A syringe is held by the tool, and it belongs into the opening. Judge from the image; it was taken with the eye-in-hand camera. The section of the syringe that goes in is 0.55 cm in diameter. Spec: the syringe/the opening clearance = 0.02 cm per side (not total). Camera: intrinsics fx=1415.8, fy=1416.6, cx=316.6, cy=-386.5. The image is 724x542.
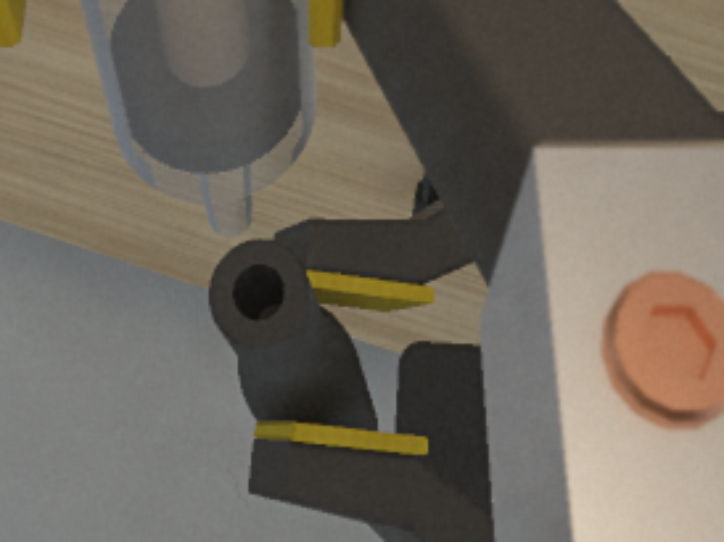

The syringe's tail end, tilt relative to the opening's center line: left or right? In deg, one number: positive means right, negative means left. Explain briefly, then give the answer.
Tip at [230, 214]
30 mm back along its center line: [210, 72]
If it were straight, that would be at [183, 118]
The difference has a component of 24.2 px right
At about 12.07 px/mm, that's 24.2 / 12.07 = 2.0 mm
Its tail end leans asin(2.0 / 30) = 4° that way, so its tip points left
Answer: 4
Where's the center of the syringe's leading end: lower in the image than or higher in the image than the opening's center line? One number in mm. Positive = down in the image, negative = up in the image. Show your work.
Tip at [230, 214], opening at [258, 292]
Gap along the axis ≈ 26.5 mm
Pushed straight in, it lands at [260, 275]
Its miss has a component of 16.3 px up in the image
Scale that way ≈ 9.62 px/mm
Offset = 16.3 / 9.62 = 1.7 mm
Answer: -1.7
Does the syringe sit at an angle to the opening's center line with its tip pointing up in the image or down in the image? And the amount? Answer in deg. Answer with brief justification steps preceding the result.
Tip at [230, 214]
30 mm back along its center line: [210, 72]
If it were straight, that would be at [183, 118]
The difference has a component of 46.9 px up in the image
At about 12.23 px/mm, that's 46.9 / 12.23 = 3.8 mm
Its tail end leans asin(3.8 / 30) = 7° that way, so its tip points down in the image
Answer: down, 7 degrees
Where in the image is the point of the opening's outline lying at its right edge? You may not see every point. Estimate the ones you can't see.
[284, 291]
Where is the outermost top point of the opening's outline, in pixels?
[259, 264]
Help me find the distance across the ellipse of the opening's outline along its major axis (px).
57 px
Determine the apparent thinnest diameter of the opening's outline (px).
51 px
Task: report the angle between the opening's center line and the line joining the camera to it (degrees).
13 degrees
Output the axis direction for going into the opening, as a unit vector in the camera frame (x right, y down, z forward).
[0.08, 0.60, 0.80]
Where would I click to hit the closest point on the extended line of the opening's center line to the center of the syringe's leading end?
[228, 232]
